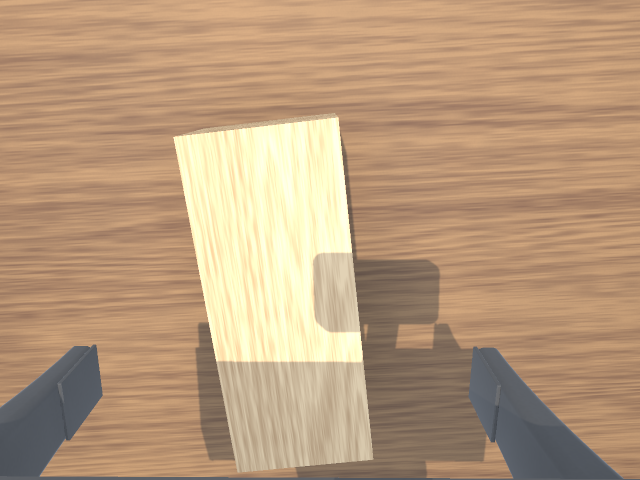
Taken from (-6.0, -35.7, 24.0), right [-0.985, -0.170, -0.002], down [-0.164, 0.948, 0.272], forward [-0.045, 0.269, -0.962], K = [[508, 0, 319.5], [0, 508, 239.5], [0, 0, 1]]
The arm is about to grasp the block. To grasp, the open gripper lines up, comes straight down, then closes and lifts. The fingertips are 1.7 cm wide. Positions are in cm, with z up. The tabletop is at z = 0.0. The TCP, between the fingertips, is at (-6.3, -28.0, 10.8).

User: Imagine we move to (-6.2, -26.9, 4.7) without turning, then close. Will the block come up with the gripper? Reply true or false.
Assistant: true
